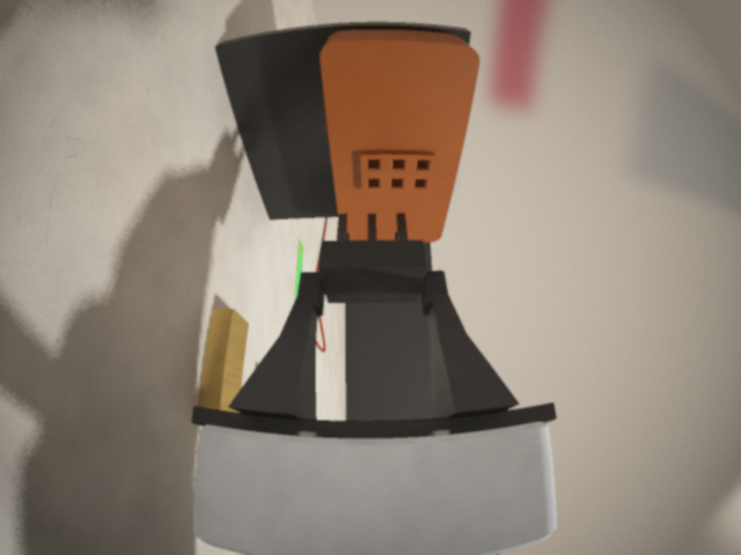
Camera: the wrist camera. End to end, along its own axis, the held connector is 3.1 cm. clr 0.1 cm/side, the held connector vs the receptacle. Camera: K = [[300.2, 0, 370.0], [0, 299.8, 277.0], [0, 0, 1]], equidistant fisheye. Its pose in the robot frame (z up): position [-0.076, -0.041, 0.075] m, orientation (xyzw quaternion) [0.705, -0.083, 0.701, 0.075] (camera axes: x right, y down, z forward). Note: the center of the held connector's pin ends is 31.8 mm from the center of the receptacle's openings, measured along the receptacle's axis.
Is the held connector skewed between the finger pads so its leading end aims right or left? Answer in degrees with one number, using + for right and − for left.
0.0

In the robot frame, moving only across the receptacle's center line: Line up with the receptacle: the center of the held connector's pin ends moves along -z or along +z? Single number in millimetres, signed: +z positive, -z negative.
+13

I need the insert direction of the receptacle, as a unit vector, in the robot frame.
[0.72, 0.70, 0.00]
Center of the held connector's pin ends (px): (371, 225)
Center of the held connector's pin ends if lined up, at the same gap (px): (402, 220)

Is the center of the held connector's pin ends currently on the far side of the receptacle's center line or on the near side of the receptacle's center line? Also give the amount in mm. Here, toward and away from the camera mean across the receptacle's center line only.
Far side, 3 mm

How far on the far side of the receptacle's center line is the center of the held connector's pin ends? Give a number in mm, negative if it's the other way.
+3
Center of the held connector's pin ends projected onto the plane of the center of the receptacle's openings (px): (371, 180)

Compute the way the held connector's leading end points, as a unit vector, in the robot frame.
[0.72, 0.70, 0.00]
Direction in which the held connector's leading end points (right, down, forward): [-0.01, -0.84, 0.54]

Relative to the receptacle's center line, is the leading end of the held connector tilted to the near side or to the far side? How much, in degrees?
Near side, 0.2°

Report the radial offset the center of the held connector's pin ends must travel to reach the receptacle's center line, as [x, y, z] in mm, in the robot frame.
[-2.4, 2.5, 13.1]
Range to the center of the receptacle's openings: 15.2 cm
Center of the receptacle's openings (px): (397, 174)
